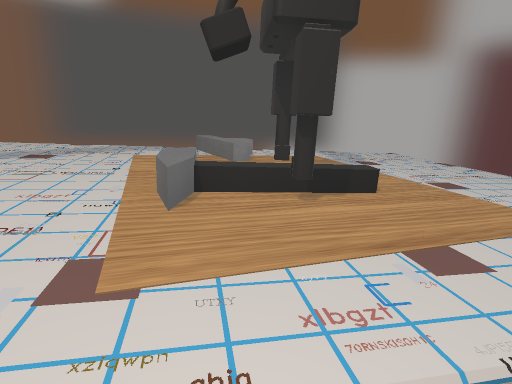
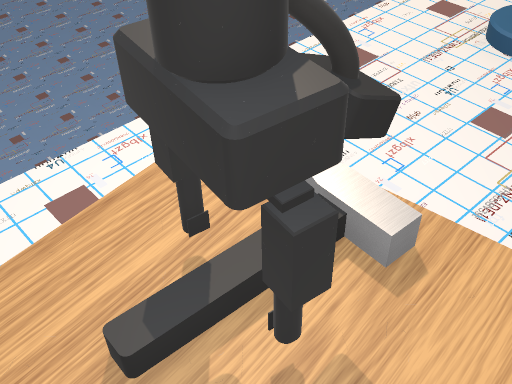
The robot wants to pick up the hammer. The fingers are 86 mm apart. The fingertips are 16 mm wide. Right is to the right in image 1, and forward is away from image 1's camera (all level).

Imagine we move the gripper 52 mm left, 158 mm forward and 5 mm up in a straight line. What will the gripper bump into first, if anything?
The hammer
